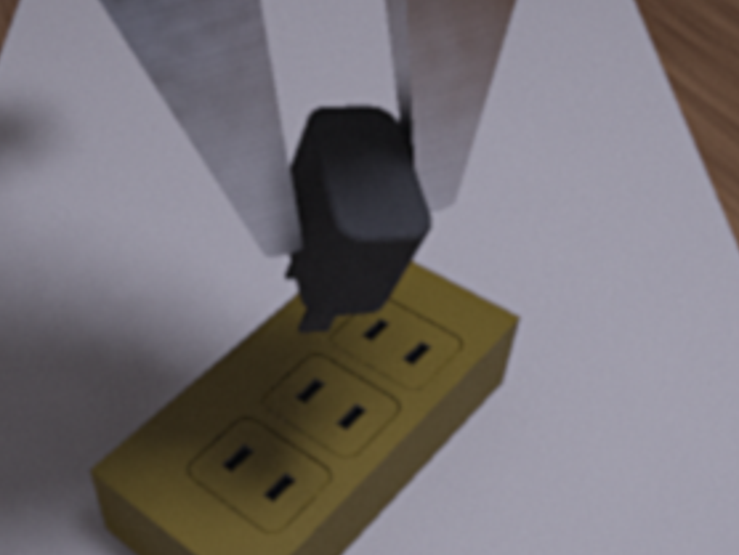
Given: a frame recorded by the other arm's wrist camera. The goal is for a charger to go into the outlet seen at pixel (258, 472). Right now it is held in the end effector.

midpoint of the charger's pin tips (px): (305, 303)
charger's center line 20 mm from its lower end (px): (332, 245)
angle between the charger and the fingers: 30°
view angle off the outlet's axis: 35°
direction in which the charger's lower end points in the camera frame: [-0.17, 0.46, 0.87]
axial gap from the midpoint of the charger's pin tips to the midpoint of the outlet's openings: 42.1 mm
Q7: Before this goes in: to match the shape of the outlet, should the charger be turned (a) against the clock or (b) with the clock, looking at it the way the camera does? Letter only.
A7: a
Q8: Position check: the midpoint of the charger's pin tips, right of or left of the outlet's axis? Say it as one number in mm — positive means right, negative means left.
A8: 10.5
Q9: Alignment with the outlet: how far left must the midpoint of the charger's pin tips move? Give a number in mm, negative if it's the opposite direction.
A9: 10.5
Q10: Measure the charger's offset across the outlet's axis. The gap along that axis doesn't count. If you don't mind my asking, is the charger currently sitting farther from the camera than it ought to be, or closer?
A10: farther
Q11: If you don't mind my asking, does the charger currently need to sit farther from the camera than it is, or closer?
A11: closer
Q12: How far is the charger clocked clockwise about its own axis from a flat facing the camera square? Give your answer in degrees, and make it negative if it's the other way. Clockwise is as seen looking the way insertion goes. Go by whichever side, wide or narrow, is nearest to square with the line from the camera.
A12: -34
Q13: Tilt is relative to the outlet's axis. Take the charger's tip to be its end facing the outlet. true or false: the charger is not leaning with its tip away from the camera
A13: false
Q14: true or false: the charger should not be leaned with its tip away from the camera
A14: true
